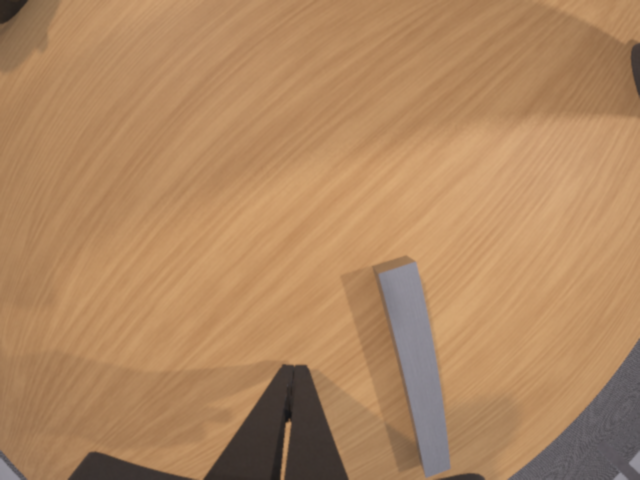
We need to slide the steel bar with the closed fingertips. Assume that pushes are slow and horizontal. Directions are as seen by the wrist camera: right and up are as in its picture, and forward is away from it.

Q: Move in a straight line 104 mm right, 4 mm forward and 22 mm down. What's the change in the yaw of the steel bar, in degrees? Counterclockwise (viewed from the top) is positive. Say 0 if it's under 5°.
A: -34

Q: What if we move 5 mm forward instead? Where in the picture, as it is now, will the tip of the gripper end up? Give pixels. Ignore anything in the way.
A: (295, 366)
